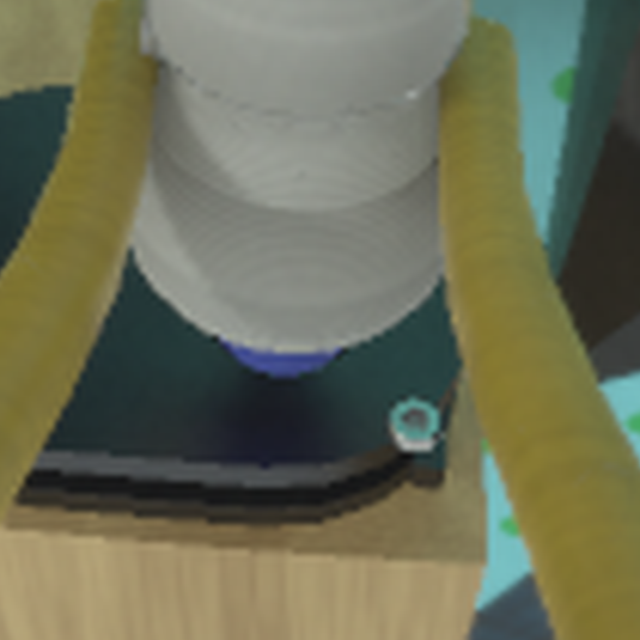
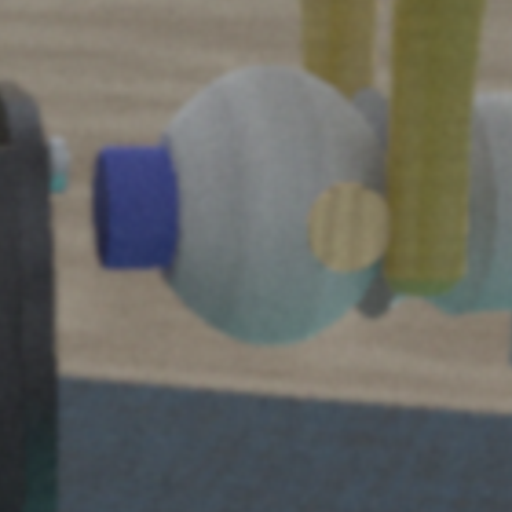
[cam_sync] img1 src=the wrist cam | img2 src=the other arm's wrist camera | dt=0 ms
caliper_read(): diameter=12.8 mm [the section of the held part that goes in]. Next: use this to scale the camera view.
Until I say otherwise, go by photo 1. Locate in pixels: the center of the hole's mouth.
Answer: (283, 316)
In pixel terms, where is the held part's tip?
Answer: (283, 322)
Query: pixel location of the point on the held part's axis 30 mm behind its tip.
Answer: (300, 88)
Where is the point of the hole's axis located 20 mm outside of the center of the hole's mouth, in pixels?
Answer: (293, 175)
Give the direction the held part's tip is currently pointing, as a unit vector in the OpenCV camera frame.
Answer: [0.00, 0.74, 0.67]
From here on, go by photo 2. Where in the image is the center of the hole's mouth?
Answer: (34, 272)
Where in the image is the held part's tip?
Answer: (100, 209)
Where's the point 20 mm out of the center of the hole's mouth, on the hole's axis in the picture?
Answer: (222, 266)
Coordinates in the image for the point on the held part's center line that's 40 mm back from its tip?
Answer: (459, 202)
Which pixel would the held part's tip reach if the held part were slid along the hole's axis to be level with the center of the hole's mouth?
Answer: (33, 210)
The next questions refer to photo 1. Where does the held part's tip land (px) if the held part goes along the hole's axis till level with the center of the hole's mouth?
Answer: (280, 367)
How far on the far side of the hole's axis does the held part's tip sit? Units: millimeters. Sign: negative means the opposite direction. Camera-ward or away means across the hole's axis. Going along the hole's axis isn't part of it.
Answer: -6.4
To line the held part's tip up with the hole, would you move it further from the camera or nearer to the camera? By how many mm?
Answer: Further, 6.4 mm
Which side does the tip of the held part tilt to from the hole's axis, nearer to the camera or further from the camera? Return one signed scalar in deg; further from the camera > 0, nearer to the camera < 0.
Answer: 0
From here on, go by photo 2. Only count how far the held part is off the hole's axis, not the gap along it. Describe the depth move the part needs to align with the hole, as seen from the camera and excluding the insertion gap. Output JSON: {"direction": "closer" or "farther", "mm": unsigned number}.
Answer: {"direction": "farther", "mm": 1.2}
